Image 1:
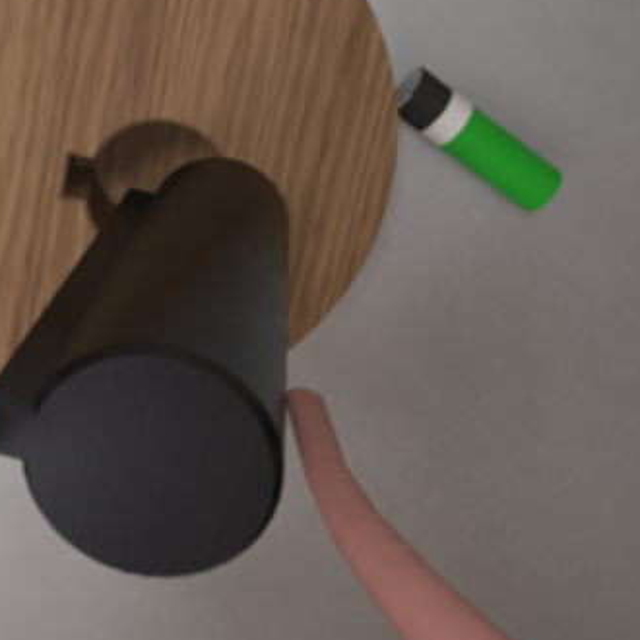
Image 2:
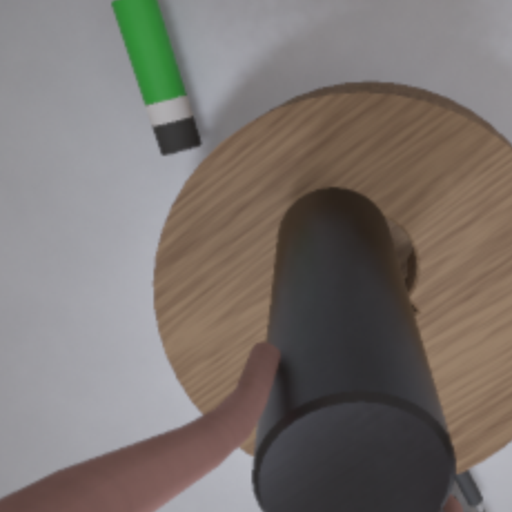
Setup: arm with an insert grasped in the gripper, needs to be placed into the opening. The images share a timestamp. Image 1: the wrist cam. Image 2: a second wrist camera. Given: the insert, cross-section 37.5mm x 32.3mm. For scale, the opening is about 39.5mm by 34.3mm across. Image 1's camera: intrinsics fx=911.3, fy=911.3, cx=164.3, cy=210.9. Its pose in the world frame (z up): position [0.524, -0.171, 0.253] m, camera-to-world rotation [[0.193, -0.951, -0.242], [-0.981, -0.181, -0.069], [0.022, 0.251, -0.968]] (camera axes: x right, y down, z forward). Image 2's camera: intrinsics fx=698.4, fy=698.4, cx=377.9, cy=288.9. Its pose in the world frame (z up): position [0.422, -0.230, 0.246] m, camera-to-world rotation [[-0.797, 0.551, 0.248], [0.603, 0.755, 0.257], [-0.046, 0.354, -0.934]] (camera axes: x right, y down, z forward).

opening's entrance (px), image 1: [158, 193]
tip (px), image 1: [218, 225]
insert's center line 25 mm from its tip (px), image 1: [207, 261]
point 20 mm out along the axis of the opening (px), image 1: [159, 214]
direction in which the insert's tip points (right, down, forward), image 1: [0.14, -0.27, 0.95]
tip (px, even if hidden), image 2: [334, 240]
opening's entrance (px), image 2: [361, 266]
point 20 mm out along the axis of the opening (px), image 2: [356, 289]
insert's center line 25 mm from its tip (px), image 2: [337, 276]
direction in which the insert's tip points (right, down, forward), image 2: [-0.09, -0.43, 0.90]
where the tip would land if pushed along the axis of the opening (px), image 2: [338, 228]
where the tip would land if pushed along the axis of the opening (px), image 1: [214, 211]
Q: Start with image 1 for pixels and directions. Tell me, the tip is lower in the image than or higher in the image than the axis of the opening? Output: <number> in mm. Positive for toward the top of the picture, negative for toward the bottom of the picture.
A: -5
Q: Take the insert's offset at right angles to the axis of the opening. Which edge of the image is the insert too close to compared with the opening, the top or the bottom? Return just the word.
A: bottom
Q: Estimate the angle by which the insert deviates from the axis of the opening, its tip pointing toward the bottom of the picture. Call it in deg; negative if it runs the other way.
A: -1
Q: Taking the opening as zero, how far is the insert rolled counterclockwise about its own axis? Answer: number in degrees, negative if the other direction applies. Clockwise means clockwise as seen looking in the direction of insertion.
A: -1
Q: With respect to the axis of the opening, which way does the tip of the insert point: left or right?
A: right
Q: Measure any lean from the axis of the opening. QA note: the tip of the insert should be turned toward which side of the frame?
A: Left
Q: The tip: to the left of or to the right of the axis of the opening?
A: right
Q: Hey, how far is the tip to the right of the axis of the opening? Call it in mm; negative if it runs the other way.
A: 13
